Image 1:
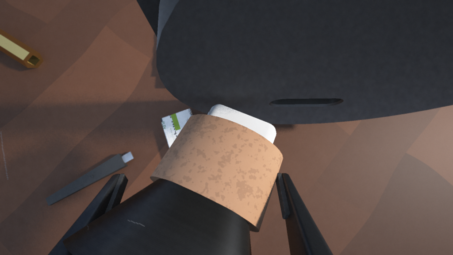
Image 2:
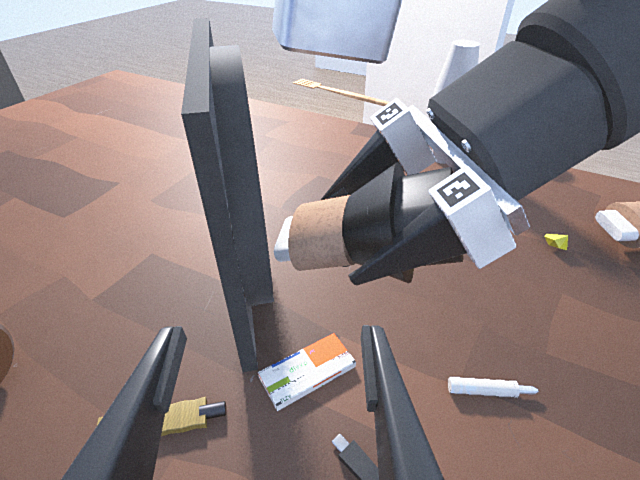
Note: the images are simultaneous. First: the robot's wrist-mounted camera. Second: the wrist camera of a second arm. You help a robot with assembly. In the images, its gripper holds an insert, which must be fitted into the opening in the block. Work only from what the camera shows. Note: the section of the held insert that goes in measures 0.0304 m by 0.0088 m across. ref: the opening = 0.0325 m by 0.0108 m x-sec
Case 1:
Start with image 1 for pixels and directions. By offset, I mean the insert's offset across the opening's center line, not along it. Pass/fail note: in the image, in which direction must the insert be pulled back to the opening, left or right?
Right
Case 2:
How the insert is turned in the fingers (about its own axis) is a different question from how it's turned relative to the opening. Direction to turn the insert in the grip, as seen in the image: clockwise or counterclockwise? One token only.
counterclockwise
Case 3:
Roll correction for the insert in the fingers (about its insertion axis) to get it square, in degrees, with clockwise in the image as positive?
-3°
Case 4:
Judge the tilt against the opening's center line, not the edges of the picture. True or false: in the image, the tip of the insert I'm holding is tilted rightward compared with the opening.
True
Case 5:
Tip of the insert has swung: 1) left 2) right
2
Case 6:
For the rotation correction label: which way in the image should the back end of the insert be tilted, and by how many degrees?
Right, 19°
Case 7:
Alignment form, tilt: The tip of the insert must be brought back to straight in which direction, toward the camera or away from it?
The tip must be brought back 27° toward the camera.
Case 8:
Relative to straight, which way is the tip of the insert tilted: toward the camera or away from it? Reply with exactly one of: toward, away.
away
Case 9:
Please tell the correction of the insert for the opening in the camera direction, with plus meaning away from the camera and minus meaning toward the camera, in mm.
+13 mm
